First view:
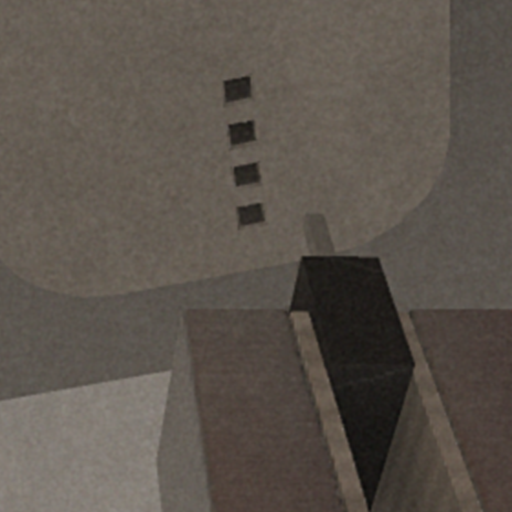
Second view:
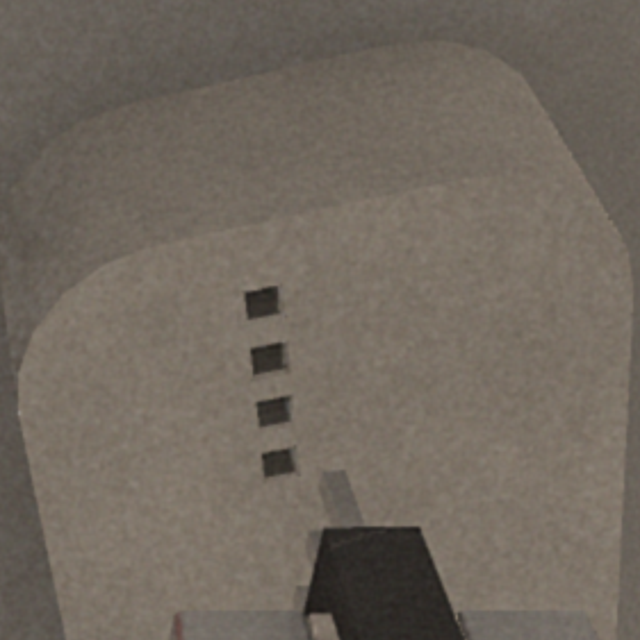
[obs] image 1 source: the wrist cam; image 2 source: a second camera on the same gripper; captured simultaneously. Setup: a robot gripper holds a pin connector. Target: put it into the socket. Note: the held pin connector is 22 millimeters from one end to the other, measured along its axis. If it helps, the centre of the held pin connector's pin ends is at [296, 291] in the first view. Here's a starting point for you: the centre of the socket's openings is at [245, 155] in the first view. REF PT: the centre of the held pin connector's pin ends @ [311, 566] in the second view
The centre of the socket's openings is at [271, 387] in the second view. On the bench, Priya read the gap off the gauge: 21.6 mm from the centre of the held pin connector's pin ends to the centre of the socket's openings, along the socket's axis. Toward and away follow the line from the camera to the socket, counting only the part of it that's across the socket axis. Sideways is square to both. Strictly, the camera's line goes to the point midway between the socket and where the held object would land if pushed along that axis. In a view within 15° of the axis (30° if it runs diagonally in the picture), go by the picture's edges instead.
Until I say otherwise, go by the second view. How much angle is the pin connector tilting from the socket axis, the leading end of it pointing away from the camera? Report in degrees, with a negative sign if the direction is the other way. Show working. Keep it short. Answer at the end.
If it were straight, the pin connector would be seen about 41° from end-on
It's seen about 42° from end-on
Its rear end leans 42 - 41 = 1° farther from the camera, so its leading end points closer to the camera
=> -1

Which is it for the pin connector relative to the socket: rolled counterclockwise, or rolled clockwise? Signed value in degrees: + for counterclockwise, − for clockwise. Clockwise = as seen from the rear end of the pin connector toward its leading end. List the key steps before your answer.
Across its leading end, its midline runs from [300, 566] to [321, 566]
Matched to the socket, that would run from [300, 568] to [322, 564]
So it's rolled about 14° clockwise
=> -14
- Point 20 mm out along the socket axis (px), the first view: [282, 284]
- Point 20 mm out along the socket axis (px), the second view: [320, 546]
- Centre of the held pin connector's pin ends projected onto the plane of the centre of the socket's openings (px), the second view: [259, 393]
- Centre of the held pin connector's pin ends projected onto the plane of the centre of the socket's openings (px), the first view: [255, 151]

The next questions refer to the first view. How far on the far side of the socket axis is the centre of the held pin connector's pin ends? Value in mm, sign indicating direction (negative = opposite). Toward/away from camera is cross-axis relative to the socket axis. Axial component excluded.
-0.2
